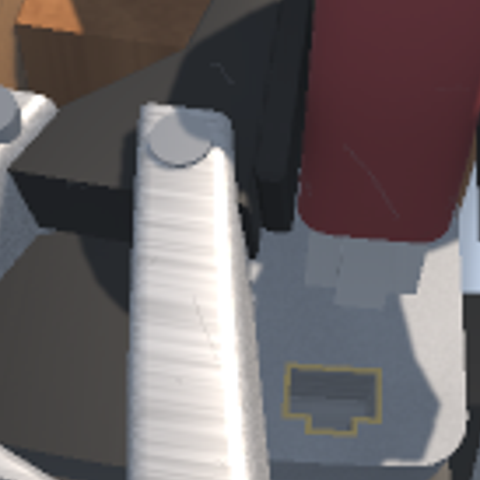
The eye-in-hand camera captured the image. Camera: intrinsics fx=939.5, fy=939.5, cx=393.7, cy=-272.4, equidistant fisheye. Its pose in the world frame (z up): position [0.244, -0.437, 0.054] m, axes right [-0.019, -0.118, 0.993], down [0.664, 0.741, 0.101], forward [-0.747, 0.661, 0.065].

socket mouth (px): (332, 393)
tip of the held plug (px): (361, 266)
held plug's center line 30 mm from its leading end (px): (394, 76)
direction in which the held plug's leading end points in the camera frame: [-0.12, 0.91, 0.40]
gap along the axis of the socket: 42.2 mm
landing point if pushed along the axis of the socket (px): (334, 380)
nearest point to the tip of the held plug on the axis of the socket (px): (360, 283)

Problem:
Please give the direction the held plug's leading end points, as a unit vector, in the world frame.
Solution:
[0.31, 0.95, 0.00]

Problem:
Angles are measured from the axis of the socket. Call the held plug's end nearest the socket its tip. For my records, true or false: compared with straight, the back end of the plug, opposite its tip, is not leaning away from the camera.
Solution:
False

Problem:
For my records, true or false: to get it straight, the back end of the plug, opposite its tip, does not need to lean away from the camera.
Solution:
True

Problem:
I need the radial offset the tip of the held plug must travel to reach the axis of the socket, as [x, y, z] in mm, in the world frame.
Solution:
[2.1, -0.3, -0.1]

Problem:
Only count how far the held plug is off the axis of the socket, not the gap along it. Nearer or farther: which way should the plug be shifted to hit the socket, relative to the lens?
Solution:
Nearer

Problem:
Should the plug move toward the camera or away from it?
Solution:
toward

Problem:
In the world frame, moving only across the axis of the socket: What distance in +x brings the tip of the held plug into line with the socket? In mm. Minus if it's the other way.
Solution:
+2.1

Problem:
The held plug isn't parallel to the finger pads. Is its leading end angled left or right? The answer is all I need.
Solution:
left
